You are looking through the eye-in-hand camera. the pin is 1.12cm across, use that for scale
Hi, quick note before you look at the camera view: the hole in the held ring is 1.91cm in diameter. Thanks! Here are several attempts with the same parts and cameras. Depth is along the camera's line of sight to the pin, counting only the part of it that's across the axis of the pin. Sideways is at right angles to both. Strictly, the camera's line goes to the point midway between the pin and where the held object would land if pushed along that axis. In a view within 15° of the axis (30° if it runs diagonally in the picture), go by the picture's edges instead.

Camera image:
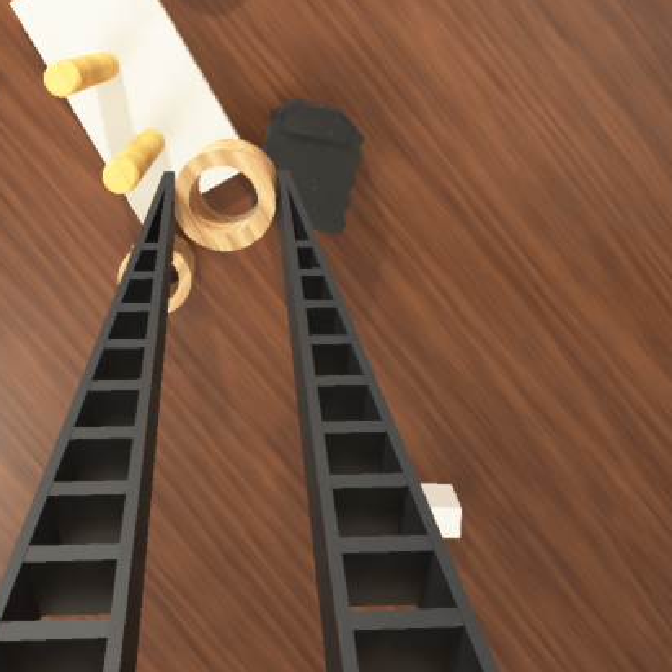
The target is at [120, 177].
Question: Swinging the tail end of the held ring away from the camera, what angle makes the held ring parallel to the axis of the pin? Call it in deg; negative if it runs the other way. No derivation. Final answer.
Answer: -3
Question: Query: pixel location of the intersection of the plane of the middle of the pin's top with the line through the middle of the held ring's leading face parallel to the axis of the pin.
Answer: [231, 181]
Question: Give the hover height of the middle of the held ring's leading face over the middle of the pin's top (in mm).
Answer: 4 mm

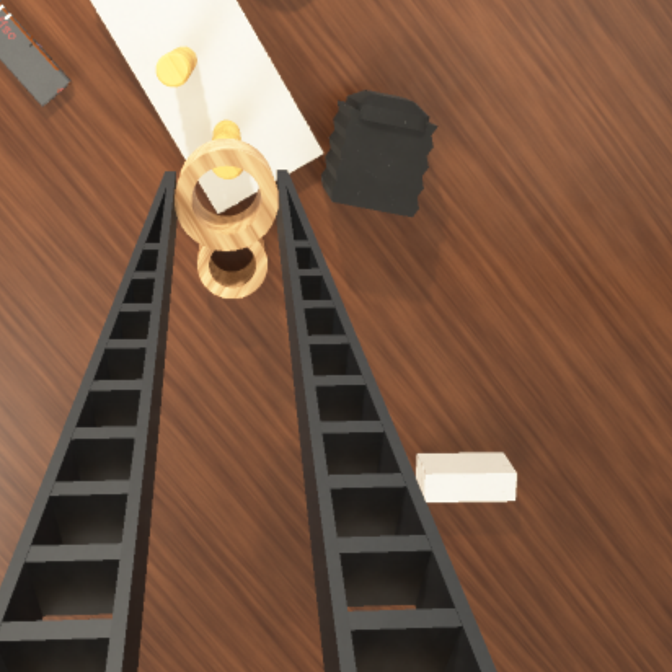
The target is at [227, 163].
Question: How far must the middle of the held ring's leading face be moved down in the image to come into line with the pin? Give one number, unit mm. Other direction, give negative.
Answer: -3
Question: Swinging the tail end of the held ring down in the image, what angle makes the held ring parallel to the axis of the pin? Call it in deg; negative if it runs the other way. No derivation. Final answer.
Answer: 0
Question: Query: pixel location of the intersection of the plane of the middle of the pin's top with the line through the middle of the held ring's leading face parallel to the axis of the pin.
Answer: [226, 172]
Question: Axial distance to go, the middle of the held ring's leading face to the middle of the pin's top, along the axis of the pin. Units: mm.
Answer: Can't tell exactly from nearly end-on: probably 11 to 32 mm. A side view would help.
